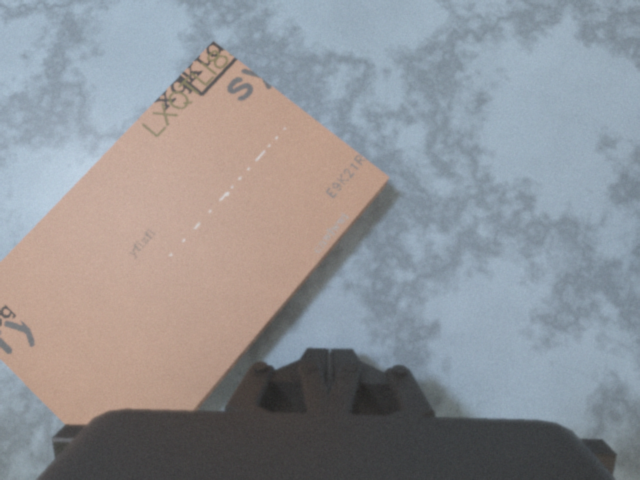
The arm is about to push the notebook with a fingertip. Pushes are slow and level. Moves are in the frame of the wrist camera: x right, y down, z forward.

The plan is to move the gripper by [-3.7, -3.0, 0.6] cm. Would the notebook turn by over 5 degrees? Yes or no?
No
